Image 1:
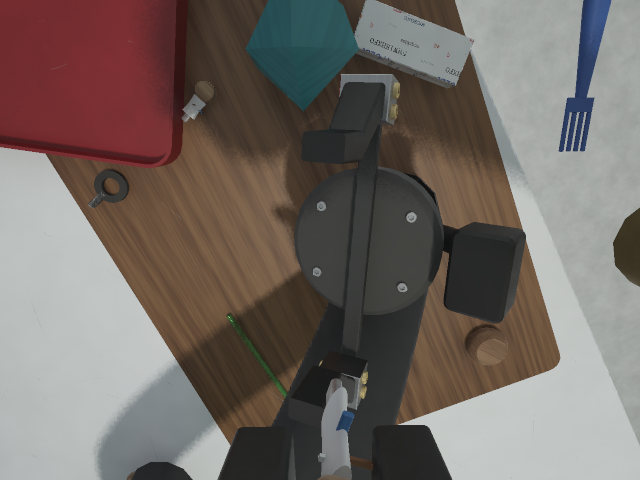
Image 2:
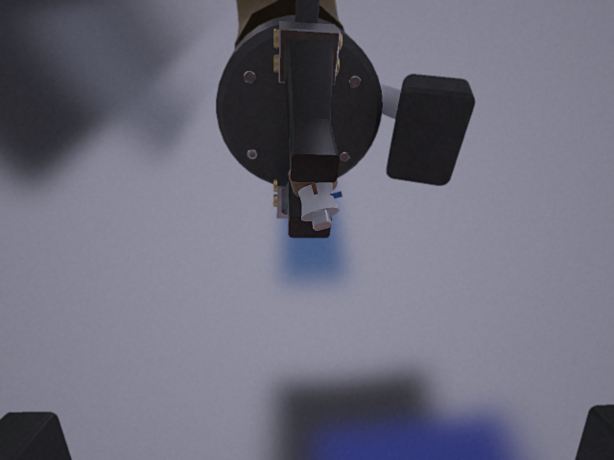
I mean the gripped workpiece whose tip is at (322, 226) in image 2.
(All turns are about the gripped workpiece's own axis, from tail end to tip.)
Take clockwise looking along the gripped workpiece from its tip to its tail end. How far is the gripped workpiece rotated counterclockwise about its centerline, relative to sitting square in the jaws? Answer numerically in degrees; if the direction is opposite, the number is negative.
18
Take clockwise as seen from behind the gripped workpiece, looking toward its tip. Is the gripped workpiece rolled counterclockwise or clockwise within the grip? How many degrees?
Clockwise, 18°
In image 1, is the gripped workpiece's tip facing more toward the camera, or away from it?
Away
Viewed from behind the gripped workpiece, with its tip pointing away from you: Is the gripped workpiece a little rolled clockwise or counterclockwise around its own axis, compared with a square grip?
Clockwise
